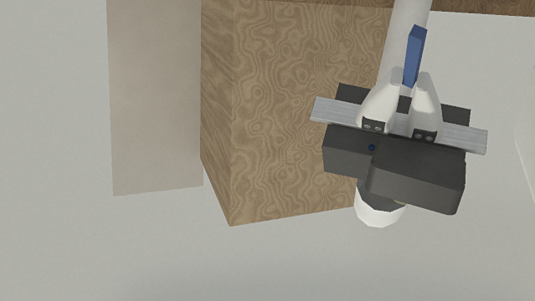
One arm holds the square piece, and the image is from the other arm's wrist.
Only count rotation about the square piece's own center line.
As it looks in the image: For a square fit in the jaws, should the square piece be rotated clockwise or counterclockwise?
counterclockwise
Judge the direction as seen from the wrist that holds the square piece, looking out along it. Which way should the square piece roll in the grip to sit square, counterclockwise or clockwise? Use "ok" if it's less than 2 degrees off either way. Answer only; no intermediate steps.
clockwise
